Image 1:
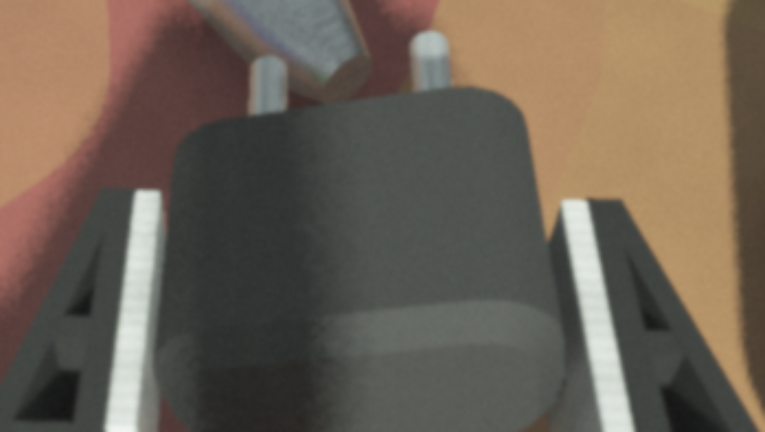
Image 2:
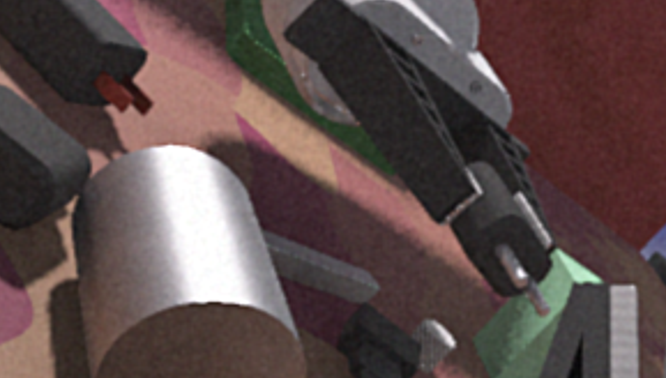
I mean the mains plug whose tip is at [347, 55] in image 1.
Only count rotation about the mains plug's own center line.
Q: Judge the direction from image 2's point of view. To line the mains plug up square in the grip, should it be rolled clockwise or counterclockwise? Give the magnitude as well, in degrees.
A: 13 degrees counterclockwise

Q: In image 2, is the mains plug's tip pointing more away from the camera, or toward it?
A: toward

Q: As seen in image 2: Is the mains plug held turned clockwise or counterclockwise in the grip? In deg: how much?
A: 13 degrees clockwise
